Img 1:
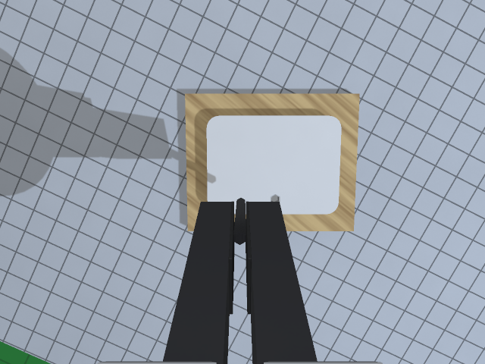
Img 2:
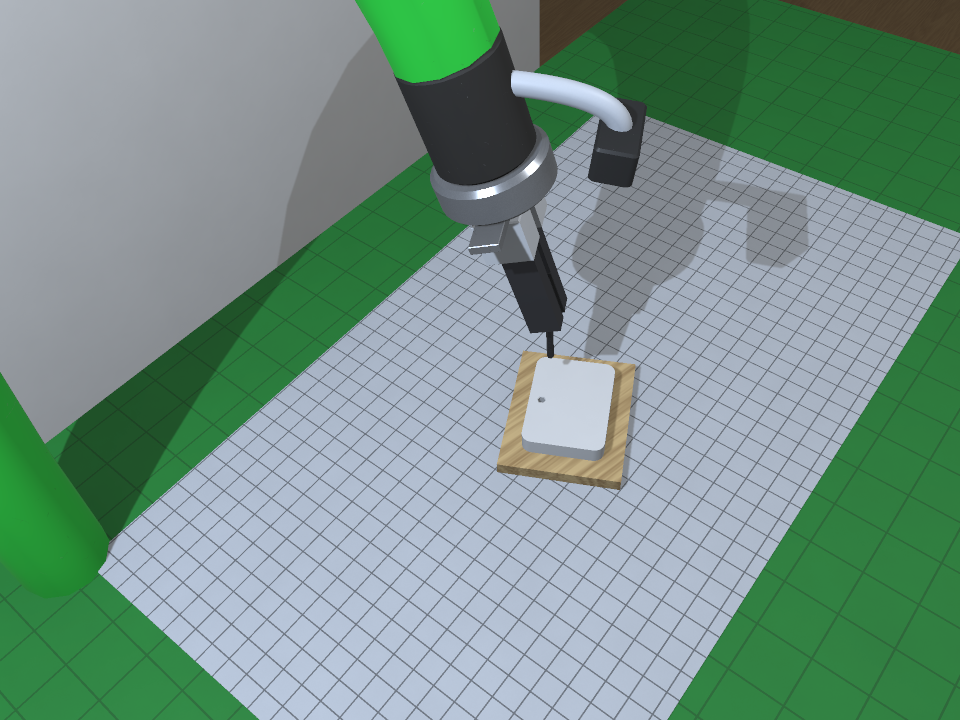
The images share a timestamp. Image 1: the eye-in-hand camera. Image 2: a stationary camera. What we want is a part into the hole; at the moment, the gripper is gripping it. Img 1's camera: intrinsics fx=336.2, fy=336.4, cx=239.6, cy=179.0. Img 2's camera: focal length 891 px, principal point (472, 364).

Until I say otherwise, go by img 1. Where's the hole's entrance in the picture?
(275, 199)

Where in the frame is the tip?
(240, 202)

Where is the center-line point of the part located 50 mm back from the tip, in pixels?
(240, 230)

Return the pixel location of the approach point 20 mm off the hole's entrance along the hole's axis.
(278, 206)

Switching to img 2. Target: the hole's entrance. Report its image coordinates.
(541, 399)

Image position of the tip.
(550, 356)

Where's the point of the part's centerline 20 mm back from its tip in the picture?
(549, 337)

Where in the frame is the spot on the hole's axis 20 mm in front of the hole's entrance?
(541, 382)

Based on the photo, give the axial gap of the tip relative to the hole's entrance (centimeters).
2.58 cm

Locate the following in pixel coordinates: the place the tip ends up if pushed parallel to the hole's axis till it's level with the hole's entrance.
(550, 378)

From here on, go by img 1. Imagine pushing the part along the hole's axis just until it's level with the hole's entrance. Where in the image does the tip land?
(240, 194)

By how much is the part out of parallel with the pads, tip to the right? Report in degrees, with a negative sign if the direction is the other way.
0.6

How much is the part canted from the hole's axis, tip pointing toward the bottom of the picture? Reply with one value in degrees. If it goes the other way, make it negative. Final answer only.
-1.9

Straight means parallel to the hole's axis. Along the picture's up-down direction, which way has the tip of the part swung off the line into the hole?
Upward

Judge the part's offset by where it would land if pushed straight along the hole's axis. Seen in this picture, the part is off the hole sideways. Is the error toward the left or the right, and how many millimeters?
Toward the left, 21.2 mm

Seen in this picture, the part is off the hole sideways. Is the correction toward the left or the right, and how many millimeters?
Toward the right, 21.2 mm

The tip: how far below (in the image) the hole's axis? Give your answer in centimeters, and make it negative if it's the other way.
-0.34

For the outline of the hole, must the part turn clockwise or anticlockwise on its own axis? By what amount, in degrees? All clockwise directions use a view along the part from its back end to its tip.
Can't tell exactly from this view: probably between 18.0° clockwise and 10.0° anticlockwise. A closer look or another angle would help.
